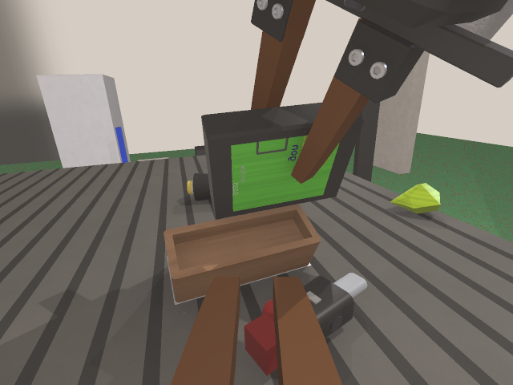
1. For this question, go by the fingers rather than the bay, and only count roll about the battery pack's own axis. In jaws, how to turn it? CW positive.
-26°

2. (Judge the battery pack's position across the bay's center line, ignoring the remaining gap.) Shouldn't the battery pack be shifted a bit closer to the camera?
Yes

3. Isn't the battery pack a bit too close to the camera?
No

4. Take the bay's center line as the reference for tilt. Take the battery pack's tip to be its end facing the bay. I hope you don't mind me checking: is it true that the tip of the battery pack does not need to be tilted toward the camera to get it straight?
No

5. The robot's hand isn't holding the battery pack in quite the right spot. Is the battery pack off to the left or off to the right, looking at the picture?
It's off to the right.

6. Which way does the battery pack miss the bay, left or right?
right

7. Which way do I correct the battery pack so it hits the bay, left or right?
left

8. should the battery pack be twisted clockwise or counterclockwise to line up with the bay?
counterclockwise

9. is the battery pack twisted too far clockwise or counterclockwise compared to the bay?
clockwise

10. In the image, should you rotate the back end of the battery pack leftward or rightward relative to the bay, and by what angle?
Rightward, 5°
